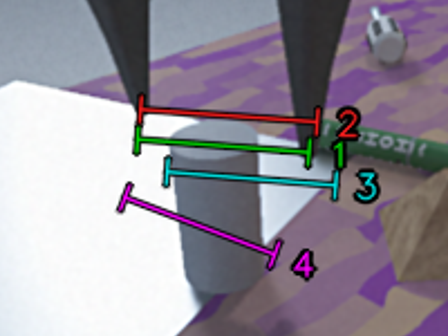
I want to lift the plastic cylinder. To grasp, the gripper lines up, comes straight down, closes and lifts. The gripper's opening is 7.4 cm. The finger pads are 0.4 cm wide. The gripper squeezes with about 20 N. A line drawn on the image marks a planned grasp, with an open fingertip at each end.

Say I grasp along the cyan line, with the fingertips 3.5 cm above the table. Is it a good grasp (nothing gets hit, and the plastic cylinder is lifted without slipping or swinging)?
No
